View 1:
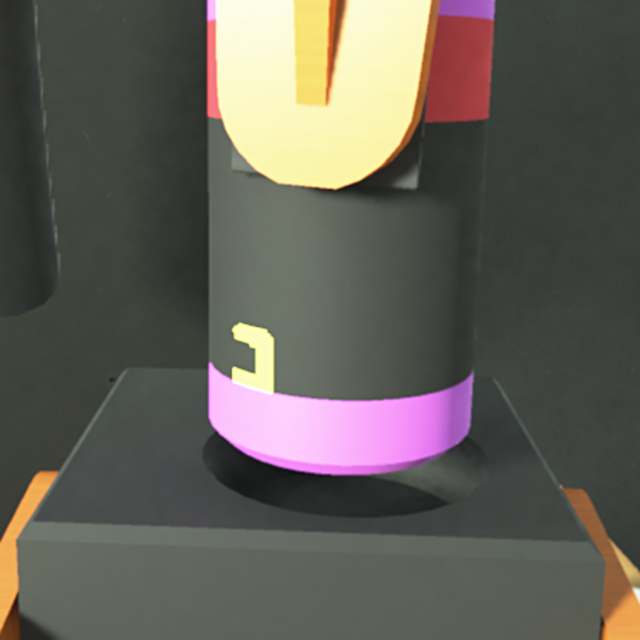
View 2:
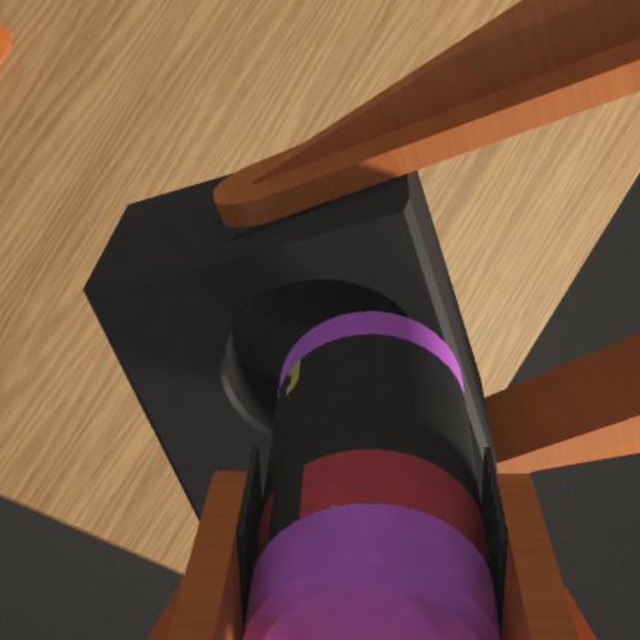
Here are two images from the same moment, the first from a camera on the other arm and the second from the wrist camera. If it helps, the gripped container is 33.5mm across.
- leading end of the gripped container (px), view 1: (337, 427)
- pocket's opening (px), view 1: (343, 452)
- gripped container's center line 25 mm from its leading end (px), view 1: (342, 239)
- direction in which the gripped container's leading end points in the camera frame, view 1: [0.00, 0.98, 0.21]
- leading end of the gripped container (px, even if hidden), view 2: (370, 383)
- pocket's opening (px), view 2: (322, 368)
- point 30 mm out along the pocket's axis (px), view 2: (314, 469)
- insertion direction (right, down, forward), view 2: [0.05, -0.47, 0.88]
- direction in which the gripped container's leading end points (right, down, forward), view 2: [0.05, -0.47, 0.88]
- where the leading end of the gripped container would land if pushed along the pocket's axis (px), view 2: (370, 361)
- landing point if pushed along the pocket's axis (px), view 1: (336, 479)
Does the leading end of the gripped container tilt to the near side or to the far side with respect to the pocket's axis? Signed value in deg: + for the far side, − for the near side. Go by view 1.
0.0
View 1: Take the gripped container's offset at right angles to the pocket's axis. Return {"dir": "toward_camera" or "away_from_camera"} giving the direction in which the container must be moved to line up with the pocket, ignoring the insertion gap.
{"dir": "away_from_camera"}
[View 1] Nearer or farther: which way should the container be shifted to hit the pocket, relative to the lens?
Farther
